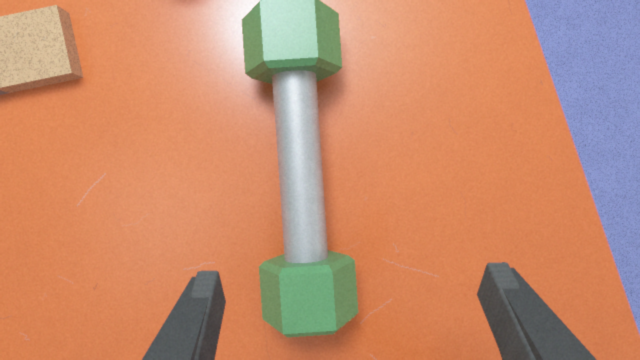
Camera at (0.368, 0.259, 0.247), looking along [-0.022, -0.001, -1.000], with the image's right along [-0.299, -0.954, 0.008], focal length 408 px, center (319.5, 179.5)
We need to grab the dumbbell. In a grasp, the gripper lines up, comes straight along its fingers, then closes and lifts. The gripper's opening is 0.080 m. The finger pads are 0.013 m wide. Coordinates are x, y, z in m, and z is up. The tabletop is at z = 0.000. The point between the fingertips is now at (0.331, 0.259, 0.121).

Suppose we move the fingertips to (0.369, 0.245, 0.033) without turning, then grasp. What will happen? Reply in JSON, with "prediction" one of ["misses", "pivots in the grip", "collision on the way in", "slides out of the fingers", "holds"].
{"prediction": "slides out of the fingers"}
